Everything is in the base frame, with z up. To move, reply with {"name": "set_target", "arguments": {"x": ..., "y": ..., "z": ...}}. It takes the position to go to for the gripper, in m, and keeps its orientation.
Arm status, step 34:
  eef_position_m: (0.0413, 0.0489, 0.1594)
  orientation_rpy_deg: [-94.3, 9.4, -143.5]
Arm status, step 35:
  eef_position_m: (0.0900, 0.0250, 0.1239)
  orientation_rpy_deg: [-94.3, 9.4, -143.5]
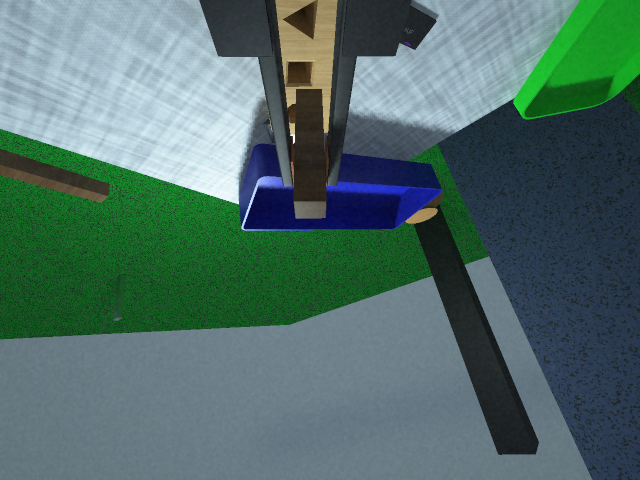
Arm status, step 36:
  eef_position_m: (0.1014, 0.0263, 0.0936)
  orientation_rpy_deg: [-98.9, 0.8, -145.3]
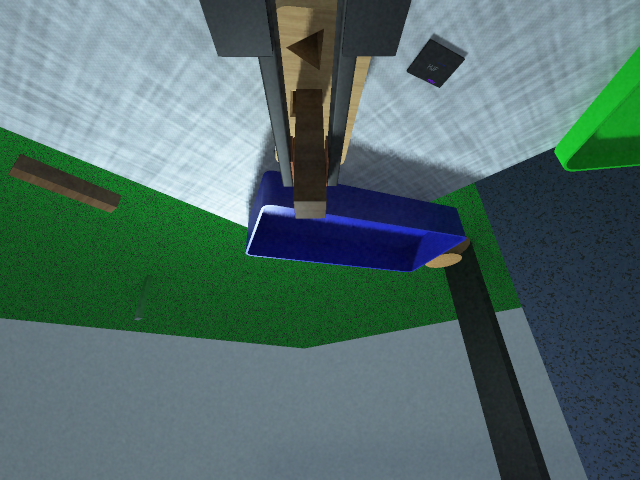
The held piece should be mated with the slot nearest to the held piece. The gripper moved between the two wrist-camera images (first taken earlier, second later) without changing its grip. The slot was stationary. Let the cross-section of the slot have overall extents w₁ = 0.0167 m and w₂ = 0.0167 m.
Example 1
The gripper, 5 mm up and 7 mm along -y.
{"name": "set_target", "arguments": {"x": 0.1014, "y": 0.0193, "z": 0.0986}}
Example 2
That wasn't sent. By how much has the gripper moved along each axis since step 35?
(0.0114, 0.0013, -0.0303)
